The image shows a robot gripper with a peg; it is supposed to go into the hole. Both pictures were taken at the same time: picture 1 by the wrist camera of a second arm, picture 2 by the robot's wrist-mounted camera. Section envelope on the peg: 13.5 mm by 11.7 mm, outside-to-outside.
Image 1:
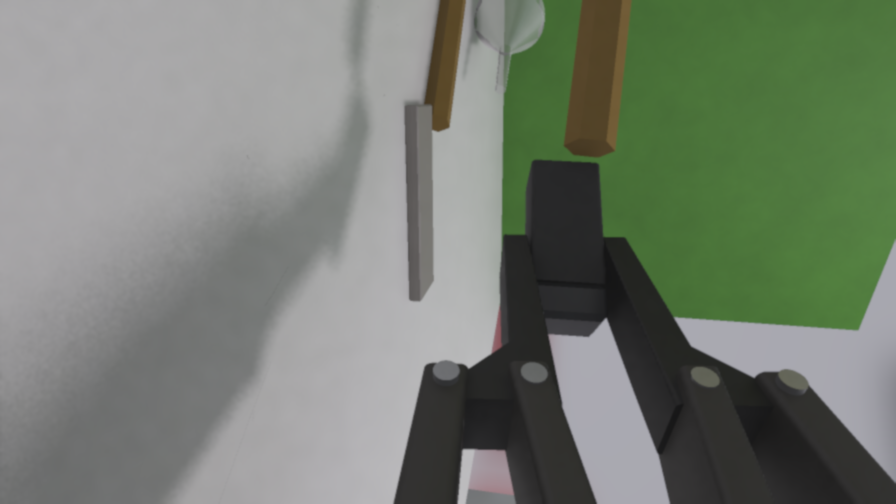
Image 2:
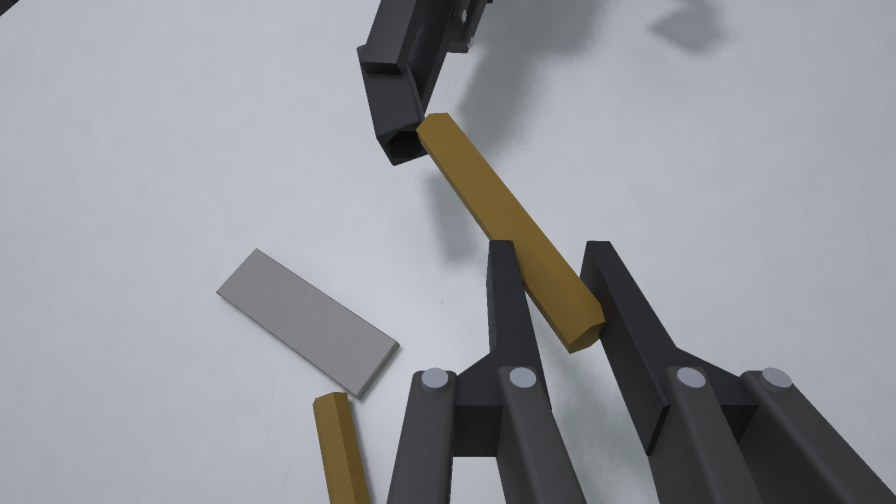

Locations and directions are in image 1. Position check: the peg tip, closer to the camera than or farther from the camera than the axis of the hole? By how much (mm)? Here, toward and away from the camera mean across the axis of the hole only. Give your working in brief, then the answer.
Image 1: tip at (589, 148), hole at (560, 176)
Image 2: tip at (434, 128), hole at (406, 145)
Let g be the gap along the axis, d the offset away from image 1's camera, and s the offset to the right in image 1
s ≈ 7.9 mm
In image 1 it looks 7.1 mm out along the axis: 0.83 g - 0.55 d + 0.02 s = 7.1
In image 2 it looks 10.1 mm across the axis (right is positive): -1.0 d + 0.07 s = 10.1
Solving: g = 2.0 mm, d = -9.5 mm
So: 9.5 mm closer
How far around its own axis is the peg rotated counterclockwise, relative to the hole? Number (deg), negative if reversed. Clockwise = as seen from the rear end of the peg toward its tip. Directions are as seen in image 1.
-3
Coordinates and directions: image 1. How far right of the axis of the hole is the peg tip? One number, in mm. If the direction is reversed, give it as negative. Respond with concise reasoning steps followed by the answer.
Tip at (589, 148), hole at (560, 176)
Gap along the axis ≈ 2.0 mm
Pushed straight in, it lands at (589, 154)
Its miss has a component of 29.5 px right
Scale that way ≈ 3.75 px/mm
Offset = 29.5 / 3.75 = 7.9 mm
So: 7.9
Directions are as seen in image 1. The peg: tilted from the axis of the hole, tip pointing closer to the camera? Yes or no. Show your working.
Tip at (589, 148)
30 mm back along its center line: (601, 46)
If it were straight, that would be at (585, 64)
The difference has a component of 18.9 px closer to the camera
At about 2.69 px/mm, that's 18.9 / 2.69 = 7.0 mm
Its rear end leans asin(7.0 / 30) = 13° that way, so its tip points farther from the camera
So: no
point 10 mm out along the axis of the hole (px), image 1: (560, 148)
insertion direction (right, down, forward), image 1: [-0.08, 0.90, -0.42]
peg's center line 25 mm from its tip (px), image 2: (470, 176)
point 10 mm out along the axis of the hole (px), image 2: (412, 168)
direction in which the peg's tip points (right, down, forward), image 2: [-0.45, -0.71, 0.54]
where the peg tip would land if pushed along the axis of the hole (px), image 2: (432, 123)
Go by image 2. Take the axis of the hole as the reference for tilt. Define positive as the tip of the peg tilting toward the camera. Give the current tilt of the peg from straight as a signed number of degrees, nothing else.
-7
